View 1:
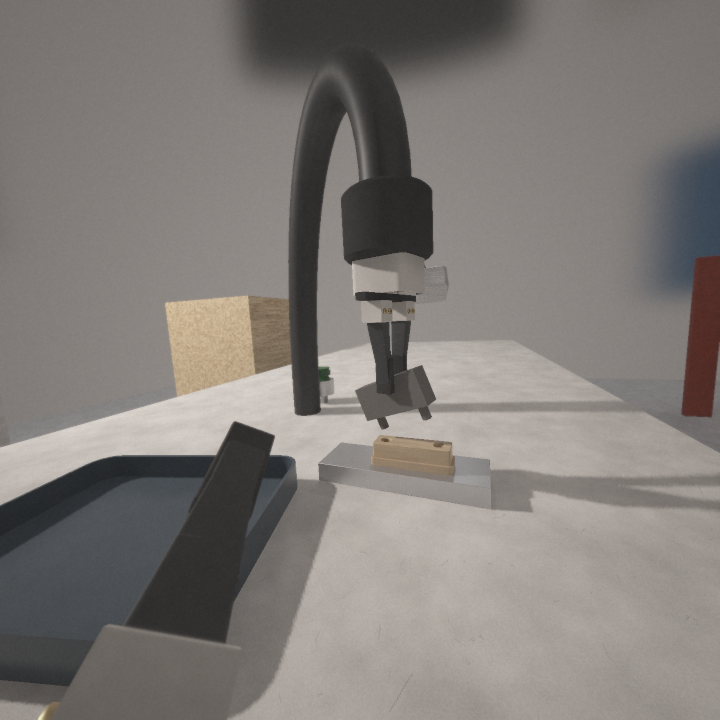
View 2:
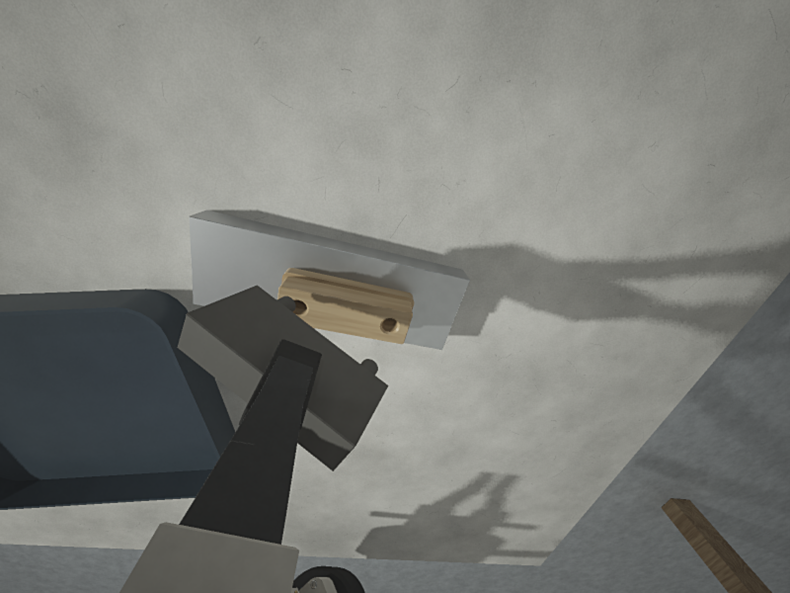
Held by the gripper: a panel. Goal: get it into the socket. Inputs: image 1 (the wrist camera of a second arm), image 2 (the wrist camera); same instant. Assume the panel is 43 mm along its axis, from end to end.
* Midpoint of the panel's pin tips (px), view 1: [405, 423]
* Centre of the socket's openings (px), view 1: [411, 442]
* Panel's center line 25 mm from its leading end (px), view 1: [394, 397]
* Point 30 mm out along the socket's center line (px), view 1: [410, 409]
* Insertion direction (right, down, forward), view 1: [0.05, 0.99, 0.13]
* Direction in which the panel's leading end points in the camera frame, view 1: [0.38, 0.93, -0.03]
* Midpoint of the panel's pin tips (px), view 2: [329, 334]
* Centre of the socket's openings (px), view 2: [345, 317]
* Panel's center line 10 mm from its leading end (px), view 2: [317, 345]
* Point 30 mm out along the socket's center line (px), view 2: [337, 354]
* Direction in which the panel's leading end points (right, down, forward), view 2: [0.30, -0.32, 0.90]
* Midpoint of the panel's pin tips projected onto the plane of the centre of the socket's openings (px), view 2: [334, 316]
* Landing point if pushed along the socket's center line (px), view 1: [405, 441]
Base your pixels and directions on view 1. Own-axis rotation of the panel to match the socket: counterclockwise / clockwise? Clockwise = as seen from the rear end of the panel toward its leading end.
Counterclockwise
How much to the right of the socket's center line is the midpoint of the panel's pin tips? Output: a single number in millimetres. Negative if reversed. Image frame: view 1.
-5.3
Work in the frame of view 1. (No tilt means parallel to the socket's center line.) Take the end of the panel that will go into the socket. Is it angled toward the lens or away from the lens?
Toward the lens
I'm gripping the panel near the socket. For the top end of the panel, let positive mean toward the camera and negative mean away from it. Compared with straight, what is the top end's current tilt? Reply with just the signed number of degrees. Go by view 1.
-6
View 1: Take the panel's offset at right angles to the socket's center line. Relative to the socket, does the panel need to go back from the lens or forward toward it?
Forward toward the lens, 0.9 mm.
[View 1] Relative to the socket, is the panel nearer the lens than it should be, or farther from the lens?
Farther
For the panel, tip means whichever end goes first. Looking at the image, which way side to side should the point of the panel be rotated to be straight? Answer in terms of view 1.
Left
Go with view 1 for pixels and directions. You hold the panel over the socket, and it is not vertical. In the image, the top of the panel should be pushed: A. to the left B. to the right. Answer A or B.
B
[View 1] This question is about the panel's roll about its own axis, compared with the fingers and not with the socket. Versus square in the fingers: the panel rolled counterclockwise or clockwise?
Clockwise
